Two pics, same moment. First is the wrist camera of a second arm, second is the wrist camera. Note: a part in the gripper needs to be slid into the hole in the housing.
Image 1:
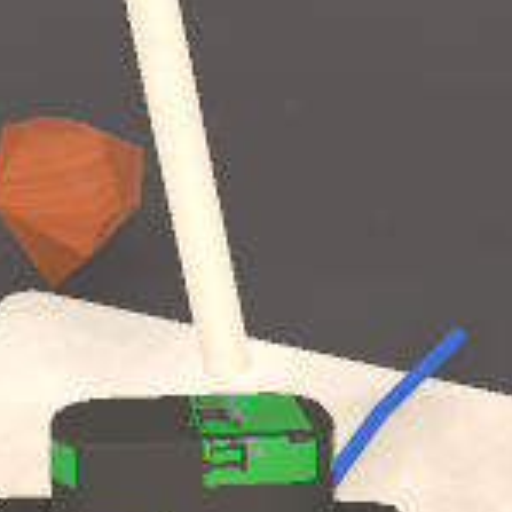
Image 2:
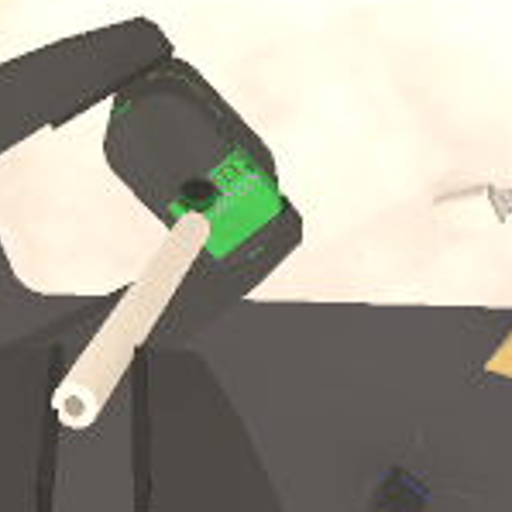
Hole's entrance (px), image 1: [213, 418]
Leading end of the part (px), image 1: [228, 367]
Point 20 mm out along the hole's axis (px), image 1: [213, 277]
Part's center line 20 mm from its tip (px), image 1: [199, 229]
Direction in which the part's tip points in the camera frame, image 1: [0.19, 0.95, 0.25]
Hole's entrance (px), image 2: [197, 197]
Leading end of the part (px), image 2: [193, 227]
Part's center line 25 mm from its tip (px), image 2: [161, 276]
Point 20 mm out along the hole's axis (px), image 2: [196, 241]
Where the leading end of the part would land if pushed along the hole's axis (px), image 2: [194, 210]
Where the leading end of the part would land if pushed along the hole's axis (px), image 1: [227, 423]
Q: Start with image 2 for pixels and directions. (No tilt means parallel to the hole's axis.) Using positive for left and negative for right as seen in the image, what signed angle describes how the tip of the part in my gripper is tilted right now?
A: -12°
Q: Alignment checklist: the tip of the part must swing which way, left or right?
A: left
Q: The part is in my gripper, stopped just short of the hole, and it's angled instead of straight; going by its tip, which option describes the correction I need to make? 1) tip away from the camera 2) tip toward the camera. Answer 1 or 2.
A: 2
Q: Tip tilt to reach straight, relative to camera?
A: 5° toward the camera.
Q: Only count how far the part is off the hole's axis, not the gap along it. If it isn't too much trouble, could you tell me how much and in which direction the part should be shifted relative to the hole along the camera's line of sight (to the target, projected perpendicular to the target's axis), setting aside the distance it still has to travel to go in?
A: 3 mm toward the camera
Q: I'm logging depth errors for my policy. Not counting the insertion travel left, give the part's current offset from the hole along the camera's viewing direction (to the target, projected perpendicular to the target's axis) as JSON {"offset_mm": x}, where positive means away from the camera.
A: {"offset_mm": 3}
